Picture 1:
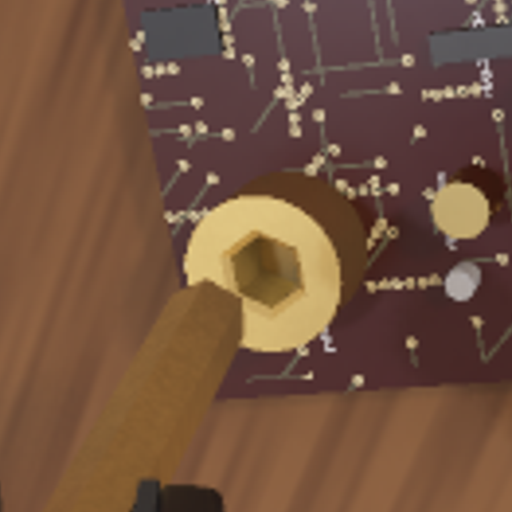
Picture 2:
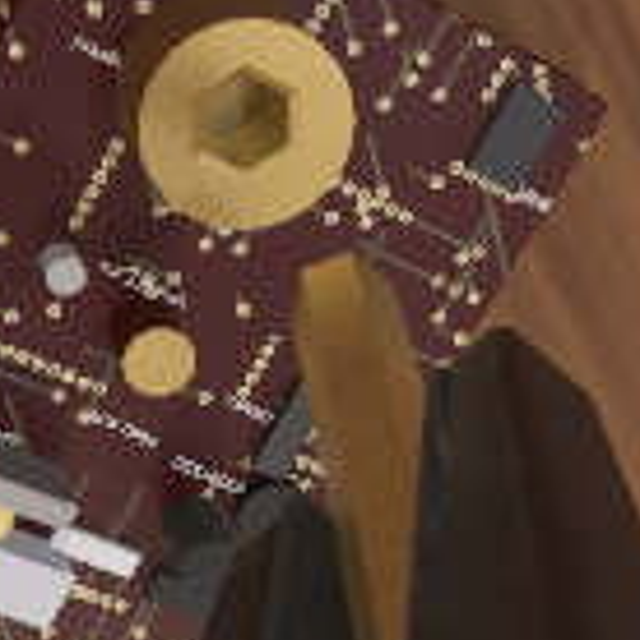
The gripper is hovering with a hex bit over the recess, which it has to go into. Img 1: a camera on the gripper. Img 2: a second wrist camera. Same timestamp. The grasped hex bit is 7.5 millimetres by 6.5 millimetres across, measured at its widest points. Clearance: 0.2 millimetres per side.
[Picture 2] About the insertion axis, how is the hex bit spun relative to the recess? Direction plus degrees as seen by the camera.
CW 10°

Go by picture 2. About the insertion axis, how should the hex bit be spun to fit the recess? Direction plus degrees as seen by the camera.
CCW 10°

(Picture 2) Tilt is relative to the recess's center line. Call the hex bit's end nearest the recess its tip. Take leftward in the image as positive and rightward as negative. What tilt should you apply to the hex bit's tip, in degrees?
9°

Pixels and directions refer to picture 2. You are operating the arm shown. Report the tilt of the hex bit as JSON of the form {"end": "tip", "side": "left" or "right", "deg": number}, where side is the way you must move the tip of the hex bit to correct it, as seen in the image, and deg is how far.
{"end": "tip", "side": "left", "deg": 9}

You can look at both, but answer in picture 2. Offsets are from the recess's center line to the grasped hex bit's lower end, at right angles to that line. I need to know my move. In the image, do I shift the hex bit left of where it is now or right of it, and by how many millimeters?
Left of it, 1.1 mm

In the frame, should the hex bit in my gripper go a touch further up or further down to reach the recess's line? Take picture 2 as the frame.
up

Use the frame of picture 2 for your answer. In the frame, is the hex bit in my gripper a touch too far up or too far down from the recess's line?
down
